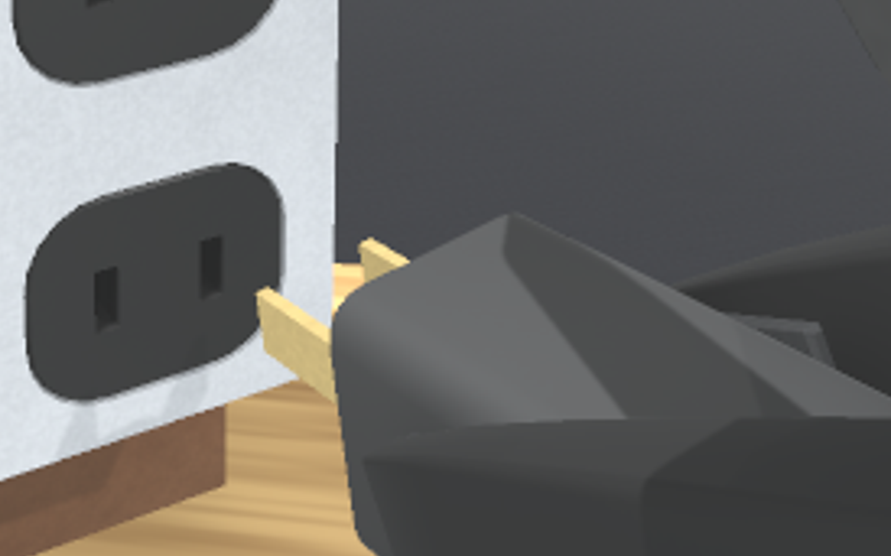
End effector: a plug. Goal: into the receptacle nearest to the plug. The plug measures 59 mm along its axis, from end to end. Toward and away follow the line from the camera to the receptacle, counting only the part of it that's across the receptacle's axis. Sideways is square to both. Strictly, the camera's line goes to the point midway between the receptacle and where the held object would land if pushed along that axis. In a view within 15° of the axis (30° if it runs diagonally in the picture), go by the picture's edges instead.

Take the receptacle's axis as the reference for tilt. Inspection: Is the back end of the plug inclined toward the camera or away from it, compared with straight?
The back end is inclined 3.0° toward the camera.
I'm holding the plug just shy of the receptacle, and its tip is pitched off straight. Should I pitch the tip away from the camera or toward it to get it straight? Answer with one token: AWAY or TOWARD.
TOWARD
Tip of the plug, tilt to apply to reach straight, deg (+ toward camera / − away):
3.0°
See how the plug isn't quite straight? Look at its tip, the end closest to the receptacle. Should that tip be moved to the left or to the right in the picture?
Right
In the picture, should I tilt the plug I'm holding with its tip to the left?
No
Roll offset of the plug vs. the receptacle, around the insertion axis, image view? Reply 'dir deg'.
ccw 4.7
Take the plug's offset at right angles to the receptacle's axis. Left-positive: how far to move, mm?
11.0 mm
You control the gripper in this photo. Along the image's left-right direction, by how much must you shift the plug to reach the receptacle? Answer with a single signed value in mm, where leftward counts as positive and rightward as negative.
+11.0 mm
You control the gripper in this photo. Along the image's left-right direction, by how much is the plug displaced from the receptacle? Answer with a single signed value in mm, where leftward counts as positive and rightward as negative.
-11.0 mm
